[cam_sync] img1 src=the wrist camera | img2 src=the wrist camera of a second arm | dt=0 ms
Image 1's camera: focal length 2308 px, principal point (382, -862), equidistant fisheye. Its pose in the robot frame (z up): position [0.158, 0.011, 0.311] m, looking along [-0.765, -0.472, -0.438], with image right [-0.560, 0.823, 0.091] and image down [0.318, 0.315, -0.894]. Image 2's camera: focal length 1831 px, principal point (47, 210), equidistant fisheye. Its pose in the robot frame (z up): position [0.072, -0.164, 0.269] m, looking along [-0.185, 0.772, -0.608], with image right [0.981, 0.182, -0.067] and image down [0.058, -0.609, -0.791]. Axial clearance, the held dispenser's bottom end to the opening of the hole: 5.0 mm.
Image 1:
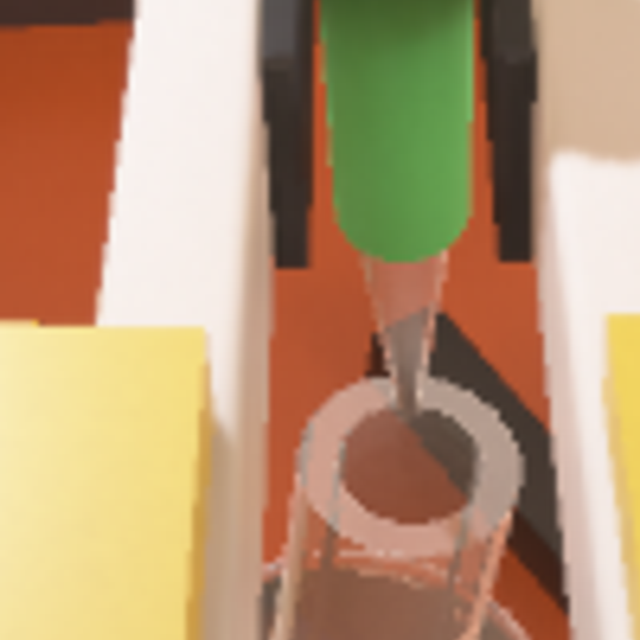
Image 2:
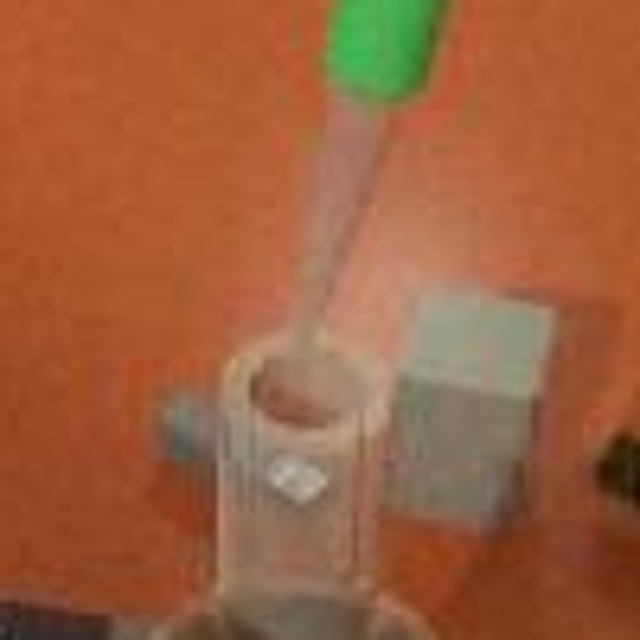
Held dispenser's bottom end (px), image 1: (408, 413)
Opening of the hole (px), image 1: (410, 464)
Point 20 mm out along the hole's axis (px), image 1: (437, 332)
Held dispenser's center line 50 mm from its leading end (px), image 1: (399, 95)
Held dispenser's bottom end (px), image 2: (295, 361)
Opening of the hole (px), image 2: (308, 388)
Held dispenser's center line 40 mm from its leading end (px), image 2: (387, 22)
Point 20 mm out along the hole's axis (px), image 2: (313, 231)
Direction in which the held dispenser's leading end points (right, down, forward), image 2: [-0.11, 0.76, 0.64]
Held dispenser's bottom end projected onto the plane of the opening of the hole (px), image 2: (294, 399)
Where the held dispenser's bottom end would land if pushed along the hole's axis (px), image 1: (402, 444)

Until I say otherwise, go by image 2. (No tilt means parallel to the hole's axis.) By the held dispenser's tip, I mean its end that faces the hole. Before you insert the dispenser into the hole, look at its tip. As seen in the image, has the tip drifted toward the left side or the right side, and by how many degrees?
The left side, 10 degrees

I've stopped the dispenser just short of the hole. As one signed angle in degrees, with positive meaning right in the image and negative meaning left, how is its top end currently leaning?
10°

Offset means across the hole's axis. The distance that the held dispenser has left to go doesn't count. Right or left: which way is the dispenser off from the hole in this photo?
It's off to the left.

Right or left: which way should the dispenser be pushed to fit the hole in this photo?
It should be pushed to the right.

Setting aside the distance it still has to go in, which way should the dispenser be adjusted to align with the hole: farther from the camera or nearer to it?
Farther

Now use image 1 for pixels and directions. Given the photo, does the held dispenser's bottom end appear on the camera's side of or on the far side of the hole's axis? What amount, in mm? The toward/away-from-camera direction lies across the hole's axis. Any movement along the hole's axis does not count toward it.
Far side, 1.8 mm
